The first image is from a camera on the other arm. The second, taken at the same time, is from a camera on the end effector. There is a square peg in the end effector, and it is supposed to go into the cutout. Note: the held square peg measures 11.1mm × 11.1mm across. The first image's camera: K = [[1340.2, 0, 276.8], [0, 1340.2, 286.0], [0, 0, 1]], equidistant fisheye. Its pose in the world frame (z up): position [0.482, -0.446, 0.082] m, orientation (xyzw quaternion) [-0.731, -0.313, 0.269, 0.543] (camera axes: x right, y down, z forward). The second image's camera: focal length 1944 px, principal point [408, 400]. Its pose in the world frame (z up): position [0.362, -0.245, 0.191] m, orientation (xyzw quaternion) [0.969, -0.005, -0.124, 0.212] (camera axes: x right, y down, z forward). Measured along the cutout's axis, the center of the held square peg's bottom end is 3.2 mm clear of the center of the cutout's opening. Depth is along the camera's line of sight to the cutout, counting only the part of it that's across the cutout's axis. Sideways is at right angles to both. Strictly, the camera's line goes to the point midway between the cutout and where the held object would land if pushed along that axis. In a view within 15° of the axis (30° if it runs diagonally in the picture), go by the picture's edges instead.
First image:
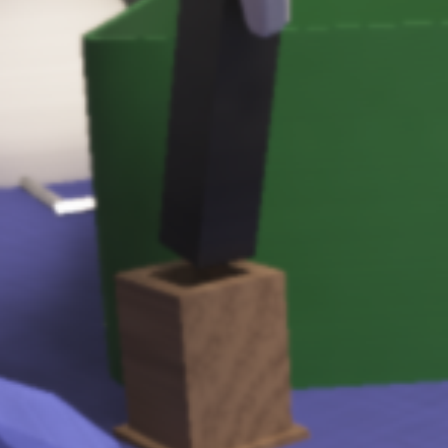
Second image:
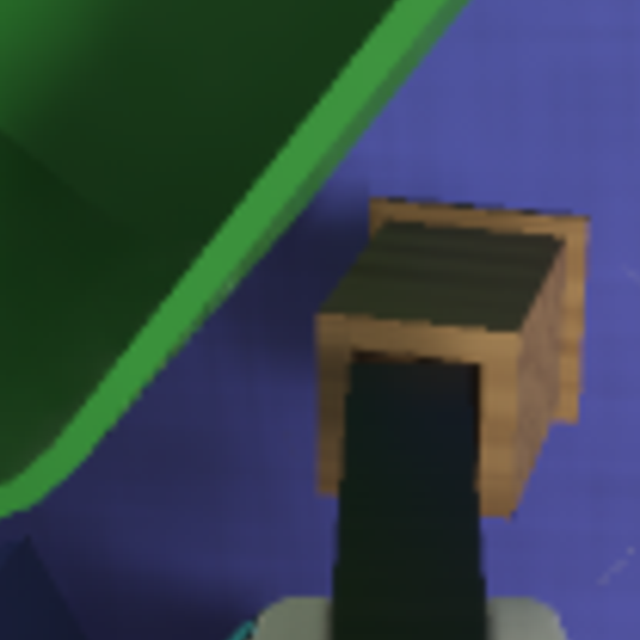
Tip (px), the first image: [206, 251]
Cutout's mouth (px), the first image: [198, 273]
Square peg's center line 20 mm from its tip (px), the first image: [217, 133]
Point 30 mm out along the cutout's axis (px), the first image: [185, 85]
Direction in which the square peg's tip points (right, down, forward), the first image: [-0.11, 0.90, 0.43]
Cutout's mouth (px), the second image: [415, 417]
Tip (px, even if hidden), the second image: [408, 414]
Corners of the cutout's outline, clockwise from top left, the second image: [352, 350], [481, 364], [477, 482], [352, 467]
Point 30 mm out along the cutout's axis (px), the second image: [328, 571]
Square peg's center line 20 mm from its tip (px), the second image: [408, 512]
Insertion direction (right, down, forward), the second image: [0.24, -0.41, 0.88]
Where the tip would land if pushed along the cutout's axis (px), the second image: [416, 400]
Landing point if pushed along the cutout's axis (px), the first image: [207, 271]

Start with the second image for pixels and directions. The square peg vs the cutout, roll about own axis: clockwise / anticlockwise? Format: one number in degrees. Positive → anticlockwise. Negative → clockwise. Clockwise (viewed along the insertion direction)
1

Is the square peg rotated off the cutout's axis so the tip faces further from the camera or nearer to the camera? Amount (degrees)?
7° further

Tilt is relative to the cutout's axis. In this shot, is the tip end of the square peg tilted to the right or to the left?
It's tilted to the left.

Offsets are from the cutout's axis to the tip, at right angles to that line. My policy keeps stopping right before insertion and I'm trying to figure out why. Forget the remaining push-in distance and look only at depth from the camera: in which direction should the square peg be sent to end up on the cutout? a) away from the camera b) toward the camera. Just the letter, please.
a

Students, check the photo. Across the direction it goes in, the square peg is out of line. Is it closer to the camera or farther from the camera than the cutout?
Closer

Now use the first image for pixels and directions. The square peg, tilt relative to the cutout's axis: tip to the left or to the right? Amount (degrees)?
9° left

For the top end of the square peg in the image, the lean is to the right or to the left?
right

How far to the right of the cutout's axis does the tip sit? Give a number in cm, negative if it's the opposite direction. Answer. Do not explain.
0.15

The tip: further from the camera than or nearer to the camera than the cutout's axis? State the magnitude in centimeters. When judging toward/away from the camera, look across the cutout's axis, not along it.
0.08 cm further
